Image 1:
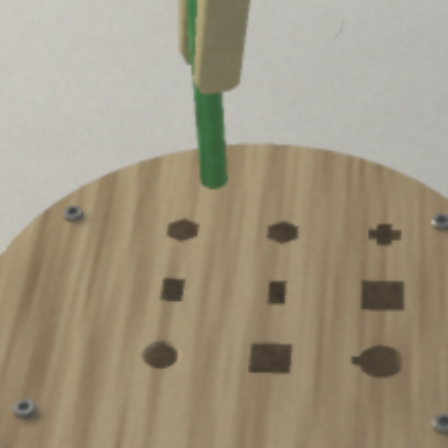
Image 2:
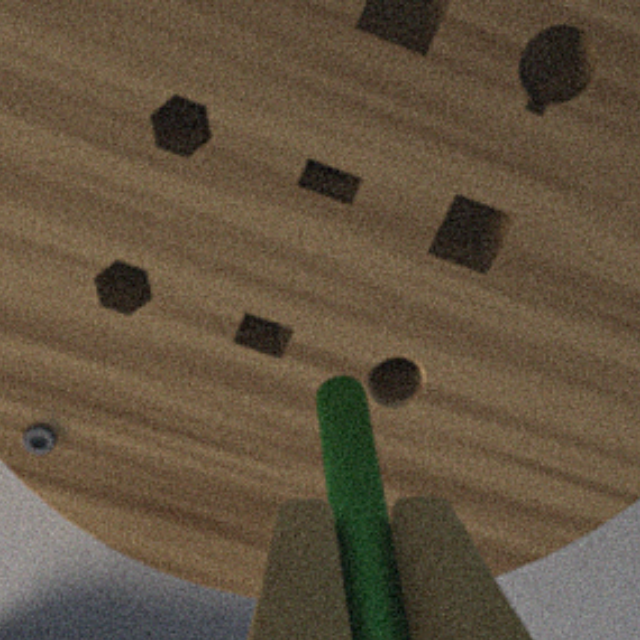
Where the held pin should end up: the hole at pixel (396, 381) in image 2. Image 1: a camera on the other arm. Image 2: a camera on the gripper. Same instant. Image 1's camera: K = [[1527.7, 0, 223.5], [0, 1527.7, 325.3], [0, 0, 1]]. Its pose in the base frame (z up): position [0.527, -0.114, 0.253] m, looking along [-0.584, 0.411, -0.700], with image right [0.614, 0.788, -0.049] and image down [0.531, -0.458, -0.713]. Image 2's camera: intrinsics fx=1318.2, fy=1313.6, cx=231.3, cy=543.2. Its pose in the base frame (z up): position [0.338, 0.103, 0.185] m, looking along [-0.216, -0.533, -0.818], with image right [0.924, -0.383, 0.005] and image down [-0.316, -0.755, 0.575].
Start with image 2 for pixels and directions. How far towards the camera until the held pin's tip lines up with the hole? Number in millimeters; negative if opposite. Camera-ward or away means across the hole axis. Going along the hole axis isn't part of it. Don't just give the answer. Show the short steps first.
Image 2: leading end at [340, 395], hole at [396, 381]
Image 1: leading end at [214, 181], hole at [161, 354]
Let g be the gap along the axis, d the offset away from image 2's camera, and s the offset to the right in image 2
s ≈ -7.4 mm
In image 2 it looks 0.1 mm out along the axis: 0.48 g + 0.87 d + 0.03 s = 0.1
In image 1 it looks 34.8 mm out along the axis: 0.7 g - 0.27 d - 0.66 s = 34.8
Solving: g = 35.4 mm, d = -19.1 mm
Answer: -19.1
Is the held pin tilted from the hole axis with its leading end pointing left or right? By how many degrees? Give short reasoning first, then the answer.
Leading end at [340, 395]
30 mm back along its center line: [363, 545]
If it were straight, that would be at [363, 545]
The difference has a component of 0.0 px right
At about 10.37 px/mm, that's 0.0 / 10.37 = 0.0 mm
Its back end leans asin(0.0 / 30) = 0° that way
Answer: 0°
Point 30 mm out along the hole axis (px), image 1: [150, 252]
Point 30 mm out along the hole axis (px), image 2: [422, 494]
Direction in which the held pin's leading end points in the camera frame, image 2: [-0.01, -0.58, 0.82]
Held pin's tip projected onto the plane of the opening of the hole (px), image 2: [322, 272]
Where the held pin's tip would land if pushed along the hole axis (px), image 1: [222, 303]
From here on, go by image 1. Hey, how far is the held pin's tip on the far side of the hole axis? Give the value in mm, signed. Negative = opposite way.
+14.5
